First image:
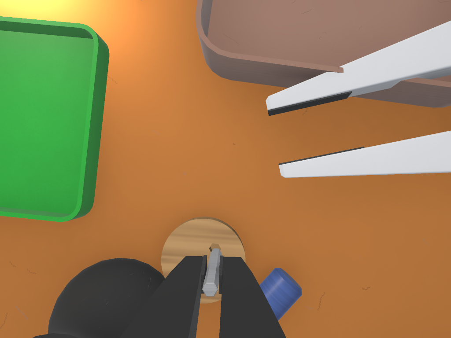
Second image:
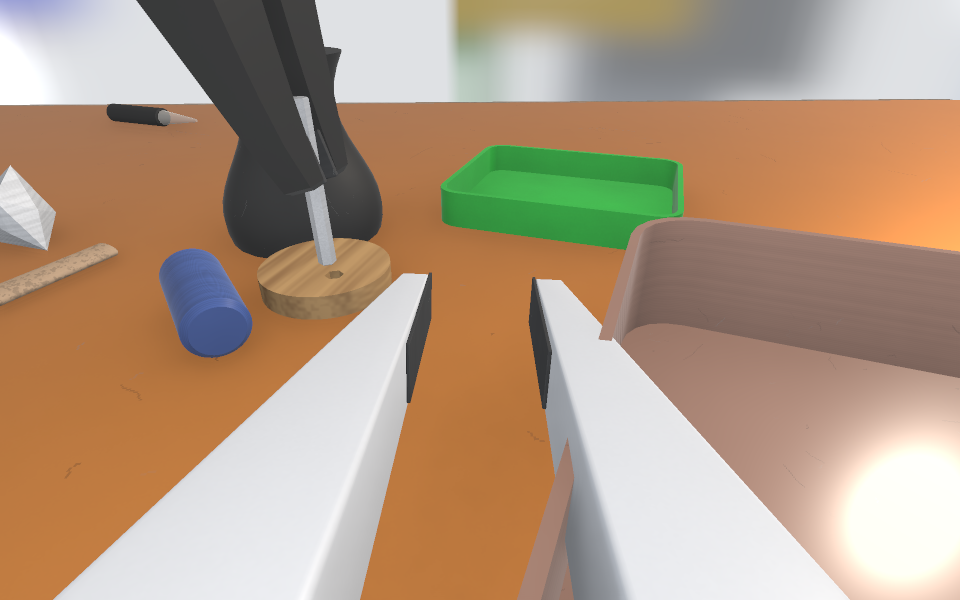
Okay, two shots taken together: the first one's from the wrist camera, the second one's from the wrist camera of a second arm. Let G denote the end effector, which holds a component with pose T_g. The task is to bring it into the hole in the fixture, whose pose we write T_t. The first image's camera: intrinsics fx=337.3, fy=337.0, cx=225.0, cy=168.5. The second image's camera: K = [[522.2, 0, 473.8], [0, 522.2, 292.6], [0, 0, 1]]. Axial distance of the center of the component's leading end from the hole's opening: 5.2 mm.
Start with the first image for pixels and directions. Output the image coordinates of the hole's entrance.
(215, 248)

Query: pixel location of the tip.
(216, 253)

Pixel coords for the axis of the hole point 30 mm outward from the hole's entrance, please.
(211, 262)

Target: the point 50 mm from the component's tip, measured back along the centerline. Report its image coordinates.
(210, 285)

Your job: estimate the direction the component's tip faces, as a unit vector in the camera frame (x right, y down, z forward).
[0.02, -0.01, 1.00]

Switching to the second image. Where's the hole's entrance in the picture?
(334, 274)

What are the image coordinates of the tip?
(327, 262)

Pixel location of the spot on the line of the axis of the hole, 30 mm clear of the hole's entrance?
(322, 194)

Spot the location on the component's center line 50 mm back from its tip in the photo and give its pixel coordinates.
(300, 115)

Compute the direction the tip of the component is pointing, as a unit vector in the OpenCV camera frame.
[0.02, 0.87, 0.50]

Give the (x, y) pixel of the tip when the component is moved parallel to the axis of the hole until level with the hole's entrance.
(329, 275)

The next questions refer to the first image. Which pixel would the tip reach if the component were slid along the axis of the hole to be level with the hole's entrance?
(216, 251)

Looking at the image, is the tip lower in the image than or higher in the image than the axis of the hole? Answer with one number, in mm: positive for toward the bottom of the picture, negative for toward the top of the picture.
1.3

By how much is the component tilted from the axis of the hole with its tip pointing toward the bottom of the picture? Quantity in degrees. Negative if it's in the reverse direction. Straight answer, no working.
-1

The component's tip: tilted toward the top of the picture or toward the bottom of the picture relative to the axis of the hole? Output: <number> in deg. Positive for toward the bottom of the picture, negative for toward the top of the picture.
-1

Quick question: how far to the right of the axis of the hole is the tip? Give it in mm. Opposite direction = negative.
0.9

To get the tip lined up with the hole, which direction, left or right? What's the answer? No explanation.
left
